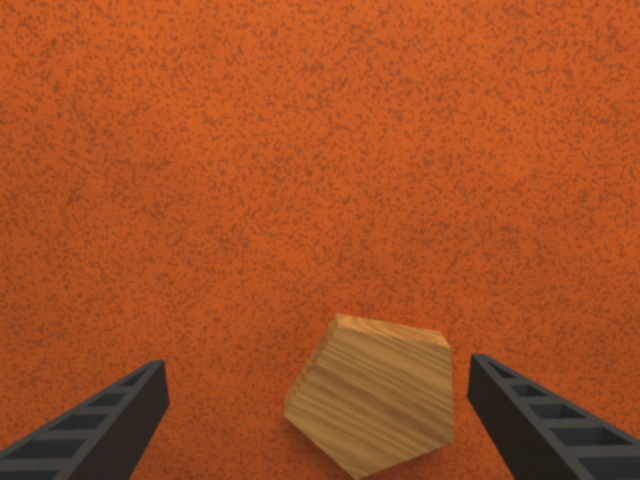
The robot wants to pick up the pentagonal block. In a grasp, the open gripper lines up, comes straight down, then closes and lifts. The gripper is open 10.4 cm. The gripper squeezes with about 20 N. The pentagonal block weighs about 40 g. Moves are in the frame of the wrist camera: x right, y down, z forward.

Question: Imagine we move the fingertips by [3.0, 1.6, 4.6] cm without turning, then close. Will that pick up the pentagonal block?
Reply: Yes.

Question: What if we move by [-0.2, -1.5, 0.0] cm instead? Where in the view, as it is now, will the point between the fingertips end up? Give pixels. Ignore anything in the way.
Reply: [312, 335]

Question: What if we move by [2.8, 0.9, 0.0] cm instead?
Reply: [400, 405]
